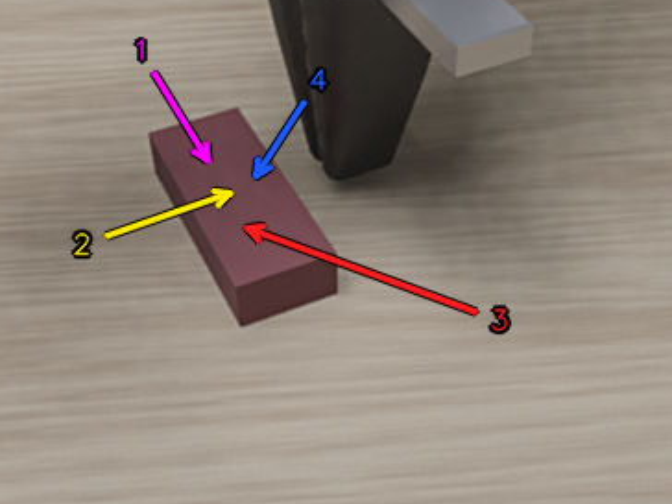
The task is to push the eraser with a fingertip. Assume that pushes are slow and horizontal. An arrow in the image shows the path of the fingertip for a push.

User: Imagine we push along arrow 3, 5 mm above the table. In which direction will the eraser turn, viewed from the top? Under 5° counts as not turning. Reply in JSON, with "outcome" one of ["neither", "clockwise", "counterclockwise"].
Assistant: {"outcome": "clockwise"}
